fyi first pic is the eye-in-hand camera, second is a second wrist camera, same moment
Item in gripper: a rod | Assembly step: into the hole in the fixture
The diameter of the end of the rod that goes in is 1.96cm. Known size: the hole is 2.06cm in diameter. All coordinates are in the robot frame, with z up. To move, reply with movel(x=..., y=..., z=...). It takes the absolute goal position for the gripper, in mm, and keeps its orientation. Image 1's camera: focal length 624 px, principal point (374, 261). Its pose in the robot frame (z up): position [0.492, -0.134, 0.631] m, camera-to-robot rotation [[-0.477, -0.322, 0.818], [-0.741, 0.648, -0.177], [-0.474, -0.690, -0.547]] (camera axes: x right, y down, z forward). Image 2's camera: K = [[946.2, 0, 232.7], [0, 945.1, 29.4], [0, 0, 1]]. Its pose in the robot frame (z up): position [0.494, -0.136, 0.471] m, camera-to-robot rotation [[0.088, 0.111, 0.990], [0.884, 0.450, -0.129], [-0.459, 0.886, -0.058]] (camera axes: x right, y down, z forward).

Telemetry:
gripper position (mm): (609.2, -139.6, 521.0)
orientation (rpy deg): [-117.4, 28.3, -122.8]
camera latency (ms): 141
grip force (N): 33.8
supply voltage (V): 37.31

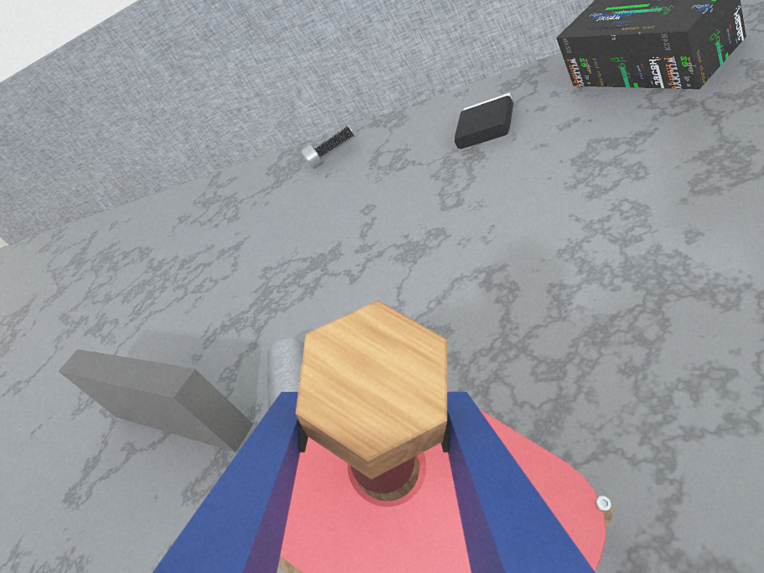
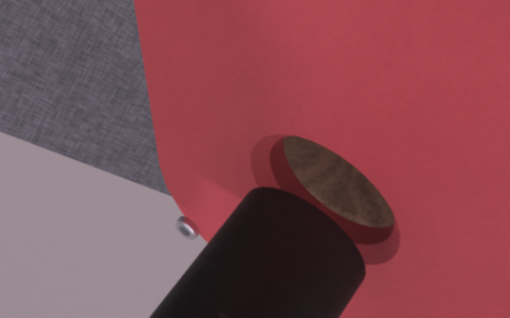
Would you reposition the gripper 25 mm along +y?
movel(x=609.2, y=-114.6, z=521.0)
